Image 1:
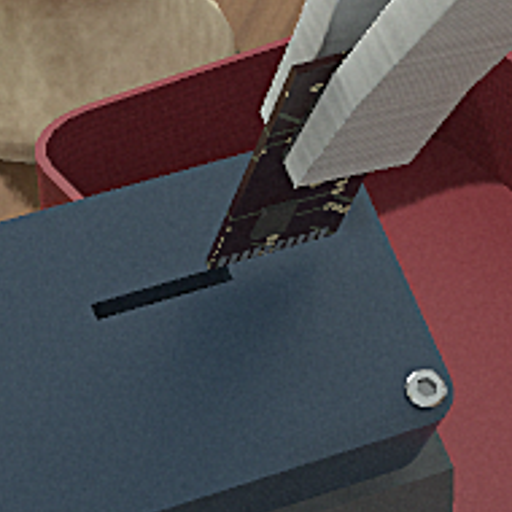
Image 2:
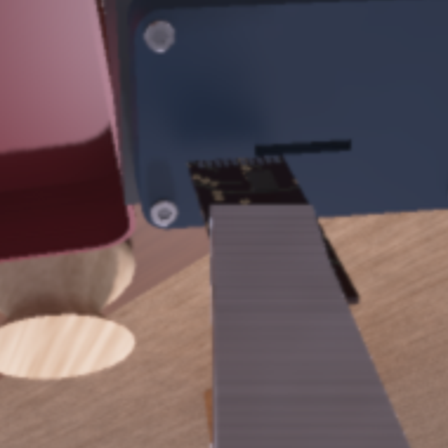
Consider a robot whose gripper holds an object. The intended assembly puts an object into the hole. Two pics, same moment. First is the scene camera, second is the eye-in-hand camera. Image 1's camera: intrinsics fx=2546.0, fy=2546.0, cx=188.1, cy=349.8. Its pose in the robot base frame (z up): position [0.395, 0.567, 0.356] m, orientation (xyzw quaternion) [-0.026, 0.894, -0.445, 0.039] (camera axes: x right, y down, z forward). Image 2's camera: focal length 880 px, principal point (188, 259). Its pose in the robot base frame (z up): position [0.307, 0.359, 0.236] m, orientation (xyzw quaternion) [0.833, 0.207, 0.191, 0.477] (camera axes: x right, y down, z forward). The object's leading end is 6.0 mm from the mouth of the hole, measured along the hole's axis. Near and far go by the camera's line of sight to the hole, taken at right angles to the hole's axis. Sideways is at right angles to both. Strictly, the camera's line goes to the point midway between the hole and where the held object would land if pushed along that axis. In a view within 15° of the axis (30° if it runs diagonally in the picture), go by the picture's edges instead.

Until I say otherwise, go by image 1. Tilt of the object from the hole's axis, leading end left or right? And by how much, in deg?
1° left
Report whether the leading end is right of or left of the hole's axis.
Right
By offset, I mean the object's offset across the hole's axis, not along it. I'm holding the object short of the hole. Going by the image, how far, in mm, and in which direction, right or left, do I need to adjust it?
13.5 mm, left
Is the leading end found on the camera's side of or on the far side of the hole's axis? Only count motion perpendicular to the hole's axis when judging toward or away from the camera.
Far side
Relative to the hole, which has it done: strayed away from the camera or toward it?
away
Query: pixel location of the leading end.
(270, 248)
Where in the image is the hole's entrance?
(162, 292)
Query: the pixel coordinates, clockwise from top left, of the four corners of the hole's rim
(90, 304), (226, 264), (233, 280), (97, 320)
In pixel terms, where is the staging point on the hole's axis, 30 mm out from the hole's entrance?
(193, 209)
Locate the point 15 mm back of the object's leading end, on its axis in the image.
(290, 206)
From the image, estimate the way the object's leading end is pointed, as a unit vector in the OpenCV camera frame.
[-0.19, 0.40, 0.90]
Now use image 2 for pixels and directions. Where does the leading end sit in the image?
(235, 161)
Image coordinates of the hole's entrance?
(303, 148)
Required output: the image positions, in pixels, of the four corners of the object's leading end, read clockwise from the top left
(187, 161), (282, 155), (282, 161), (187, 167)
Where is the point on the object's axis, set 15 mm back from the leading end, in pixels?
(246, 188)
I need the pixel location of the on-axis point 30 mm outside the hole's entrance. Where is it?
(338, 201)
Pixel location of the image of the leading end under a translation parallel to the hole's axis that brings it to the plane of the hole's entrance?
(230, 151)
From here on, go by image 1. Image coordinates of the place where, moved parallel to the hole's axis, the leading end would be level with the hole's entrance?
(263, 264)
